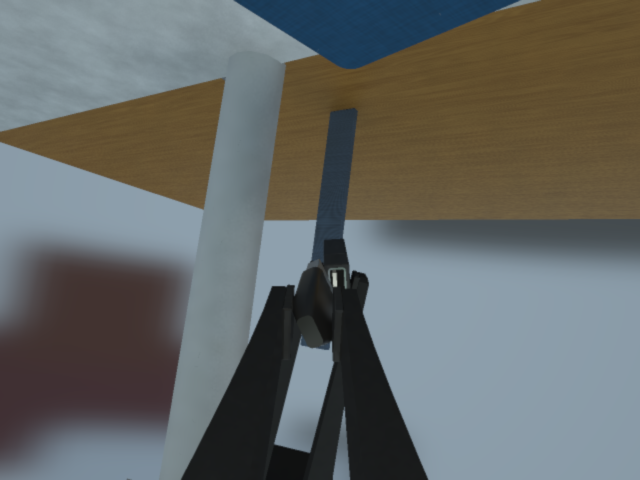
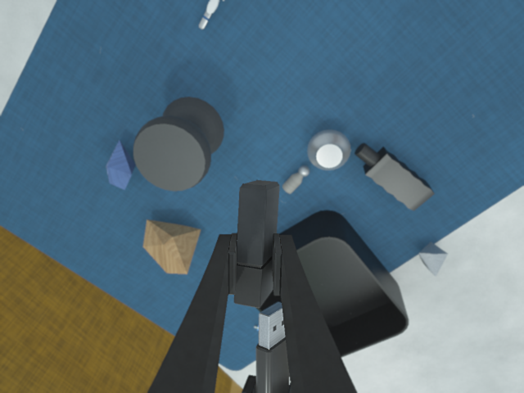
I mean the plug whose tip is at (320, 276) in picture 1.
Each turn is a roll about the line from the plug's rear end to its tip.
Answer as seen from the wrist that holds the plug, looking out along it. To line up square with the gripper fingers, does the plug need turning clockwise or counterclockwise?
Clockwise

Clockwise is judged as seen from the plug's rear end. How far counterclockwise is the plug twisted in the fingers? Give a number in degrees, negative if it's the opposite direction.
26
